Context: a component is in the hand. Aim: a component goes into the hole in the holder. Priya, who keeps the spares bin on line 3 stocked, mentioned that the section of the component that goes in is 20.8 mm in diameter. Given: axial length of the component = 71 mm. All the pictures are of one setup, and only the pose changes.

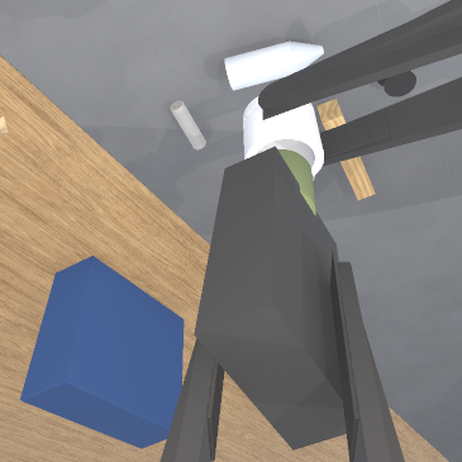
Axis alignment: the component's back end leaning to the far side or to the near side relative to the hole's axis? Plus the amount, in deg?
Near side, 13°

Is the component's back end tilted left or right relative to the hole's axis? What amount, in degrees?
Left, 4°

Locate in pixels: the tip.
(282, 172)

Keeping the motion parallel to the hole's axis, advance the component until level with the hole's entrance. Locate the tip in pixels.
(280, 154)

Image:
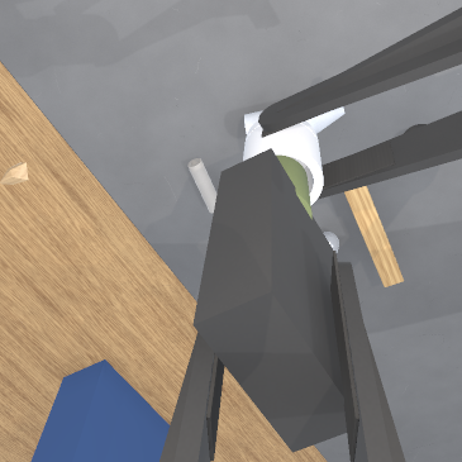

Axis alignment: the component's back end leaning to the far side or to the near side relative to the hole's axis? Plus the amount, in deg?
Near side, 4°

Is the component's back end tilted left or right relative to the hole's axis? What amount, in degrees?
Right, 1°

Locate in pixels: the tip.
(278, 179)

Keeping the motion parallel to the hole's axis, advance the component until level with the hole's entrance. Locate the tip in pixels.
(278, 177)

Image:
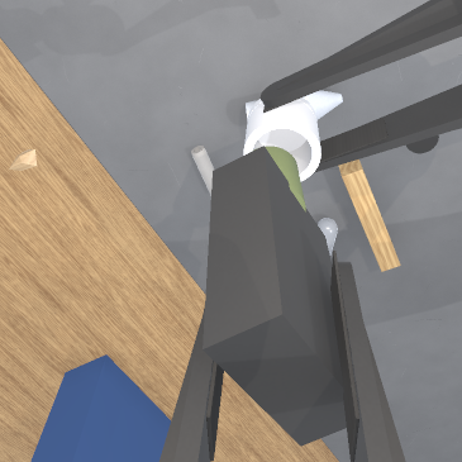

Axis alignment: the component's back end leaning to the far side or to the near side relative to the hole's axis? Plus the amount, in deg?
Far side, 2°

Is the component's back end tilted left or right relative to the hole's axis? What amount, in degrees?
Right, 6°

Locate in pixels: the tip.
(268, 169)

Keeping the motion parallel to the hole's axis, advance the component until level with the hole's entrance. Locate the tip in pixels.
(269, 145)

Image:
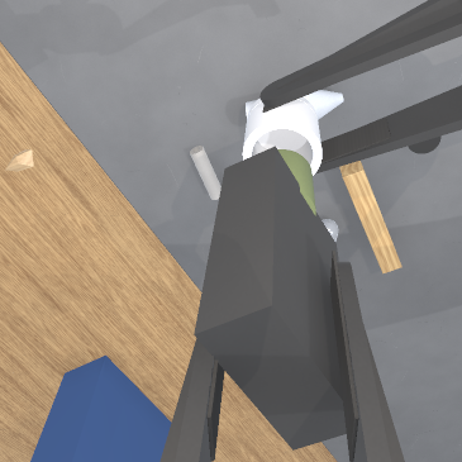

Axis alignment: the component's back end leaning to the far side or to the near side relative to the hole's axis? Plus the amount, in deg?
0°

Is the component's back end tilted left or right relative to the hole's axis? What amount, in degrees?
0°

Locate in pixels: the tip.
(282, 172)

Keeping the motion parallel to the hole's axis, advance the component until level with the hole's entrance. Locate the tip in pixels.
(282, 155)

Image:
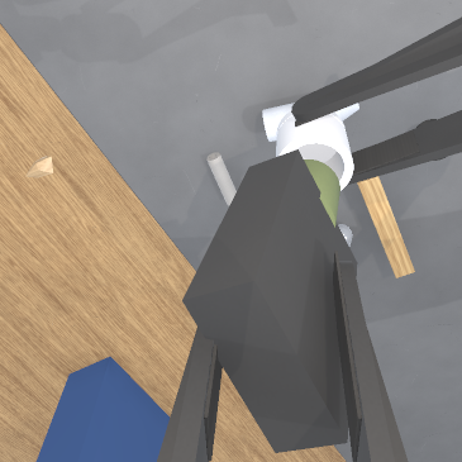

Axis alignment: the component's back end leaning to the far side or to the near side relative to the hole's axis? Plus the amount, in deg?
Near side, 7°

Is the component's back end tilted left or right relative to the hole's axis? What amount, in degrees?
Left, 11°

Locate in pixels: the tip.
(311, 184)

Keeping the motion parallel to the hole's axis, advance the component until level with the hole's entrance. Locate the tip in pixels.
(308, 160)

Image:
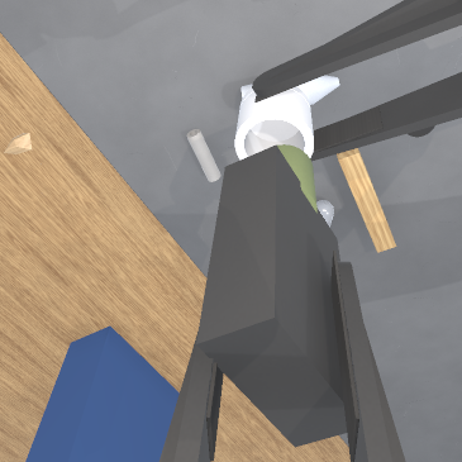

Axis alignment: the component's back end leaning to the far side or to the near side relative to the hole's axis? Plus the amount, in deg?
0°

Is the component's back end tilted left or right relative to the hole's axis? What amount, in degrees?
0°

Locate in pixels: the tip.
(283, 167)

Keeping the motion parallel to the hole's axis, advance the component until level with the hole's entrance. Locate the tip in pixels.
(283, 145)
